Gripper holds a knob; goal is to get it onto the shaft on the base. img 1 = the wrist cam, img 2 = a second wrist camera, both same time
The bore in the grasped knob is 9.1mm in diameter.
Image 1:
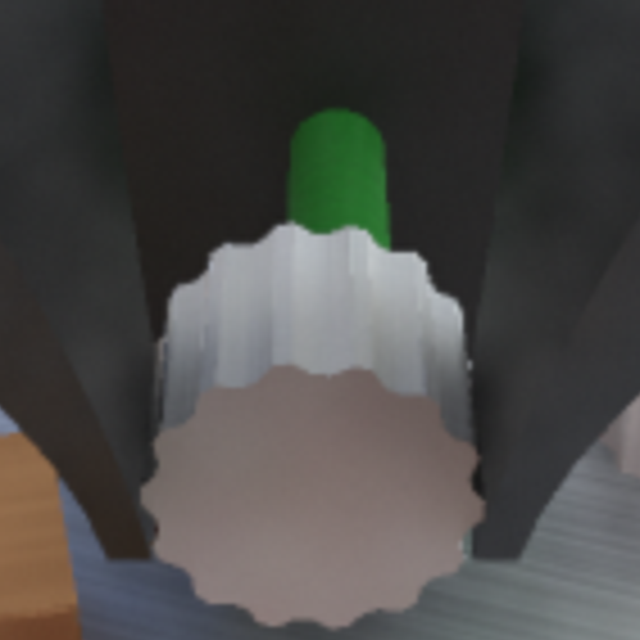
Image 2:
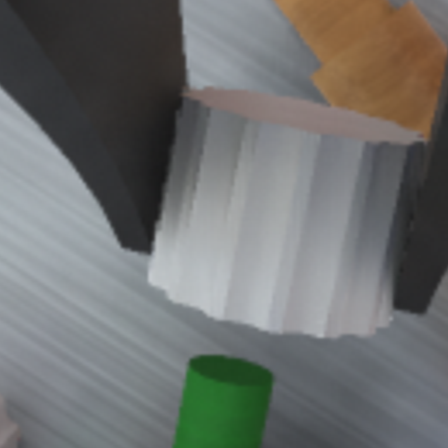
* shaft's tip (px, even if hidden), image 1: (340, 303)
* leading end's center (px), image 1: (312, 355)
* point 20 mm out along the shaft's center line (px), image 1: (343, 452)
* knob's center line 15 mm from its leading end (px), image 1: (312, 475)
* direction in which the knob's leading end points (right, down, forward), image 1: [0.00, -0.64, 0.77]
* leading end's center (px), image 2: (268, 296)
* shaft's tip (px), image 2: (231, 370)
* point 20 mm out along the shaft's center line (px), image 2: (269, 176)
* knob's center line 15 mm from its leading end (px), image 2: (298, 147)
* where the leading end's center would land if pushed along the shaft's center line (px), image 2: (252, 377)
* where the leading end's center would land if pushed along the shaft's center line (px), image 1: (312, 297)
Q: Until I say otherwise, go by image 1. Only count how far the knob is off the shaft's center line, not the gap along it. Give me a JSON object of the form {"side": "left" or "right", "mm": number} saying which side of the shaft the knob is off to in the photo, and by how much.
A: {"side": "left", "mm": 2}
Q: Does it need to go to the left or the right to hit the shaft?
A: right
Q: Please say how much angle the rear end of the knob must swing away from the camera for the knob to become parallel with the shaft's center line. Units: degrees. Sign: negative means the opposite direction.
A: 0.0
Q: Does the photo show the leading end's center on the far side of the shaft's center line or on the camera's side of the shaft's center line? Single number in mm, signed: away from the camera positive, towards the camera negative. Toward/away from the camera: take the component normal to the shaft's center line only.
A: -1
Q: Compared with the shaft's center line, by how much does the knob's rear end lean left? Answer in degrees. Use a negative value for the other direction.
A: 0.0
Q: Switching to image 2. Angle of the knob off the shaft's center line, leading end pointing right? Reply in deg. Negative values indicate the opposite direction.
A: 0.0
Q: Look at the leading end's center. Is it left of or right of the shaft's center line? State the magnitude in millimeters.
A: right, 2 mm
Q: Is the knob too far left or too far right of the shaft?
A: right
